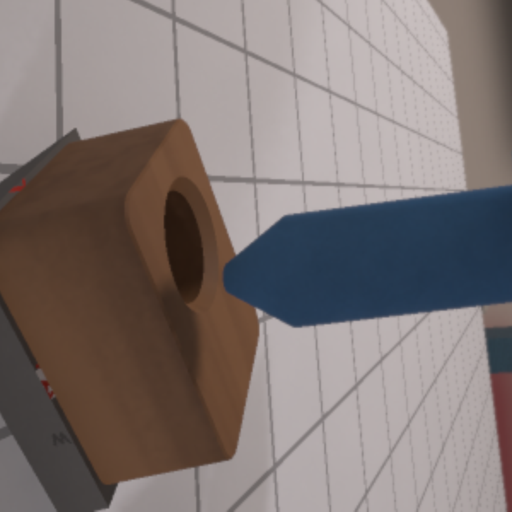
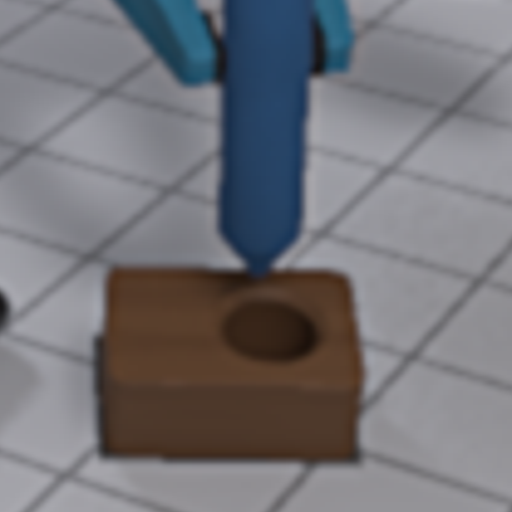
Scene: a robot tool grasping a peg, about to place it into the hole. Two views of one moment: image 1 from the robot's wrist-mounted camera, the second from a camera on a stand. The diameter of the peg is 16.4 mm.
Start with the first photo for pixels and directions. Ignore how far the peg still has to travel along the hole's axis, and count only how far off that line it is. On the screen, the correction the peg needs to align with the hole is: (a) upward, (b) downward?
(a) upward
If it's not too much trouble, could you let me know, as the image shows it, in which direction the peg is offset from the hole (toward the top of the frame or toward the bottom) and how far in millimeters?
Toward the bottom of the frame, 6 mm
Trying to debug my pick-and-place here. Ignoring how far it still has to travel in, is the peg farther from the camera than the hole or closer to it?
Closer
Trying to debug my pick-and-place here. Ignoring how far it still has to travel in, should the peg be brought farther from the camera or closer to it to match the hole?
Farther
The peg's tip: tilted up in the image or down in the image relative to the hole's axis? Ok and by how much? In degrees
5 degrees up
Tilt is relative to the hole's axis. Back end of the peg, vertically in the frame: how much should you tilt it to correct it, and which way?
5°, up
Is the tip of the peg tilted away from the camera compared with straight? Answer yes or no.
yes
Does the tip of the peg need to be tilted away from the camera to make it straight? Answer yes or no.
no
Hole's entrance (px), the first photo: (193, 243)
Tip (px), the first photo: (227, 278)
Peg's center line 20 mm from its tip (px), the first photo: (358, 261)
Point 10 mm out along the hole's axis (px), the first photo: (253, 230)
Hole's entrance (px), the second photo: (270, 324)
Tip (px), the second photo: (258, 268)
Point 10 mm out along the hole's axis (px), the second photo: (275, 285)
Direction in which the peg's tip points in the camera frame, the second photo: [0.03, 0.81, 0.58]
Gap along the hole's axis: 7 mm
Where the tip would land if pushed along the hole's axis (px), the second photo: (255, 294)
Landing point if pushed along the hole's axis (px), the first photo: (185, 287)
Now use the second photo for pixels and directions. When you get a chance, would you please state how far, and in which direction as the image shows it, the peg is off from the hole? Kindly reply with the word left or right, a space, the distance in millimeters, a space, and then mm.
left 3 mm
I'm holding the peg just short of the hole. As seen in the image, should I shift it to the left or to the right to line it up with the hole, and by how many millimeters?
To the right, 3 mm
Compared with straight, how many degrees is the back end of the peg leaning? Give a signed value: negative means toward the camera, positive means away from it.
+3°
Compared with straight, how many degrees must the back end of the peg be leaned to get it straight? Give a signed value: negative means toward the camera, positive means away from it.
-3°
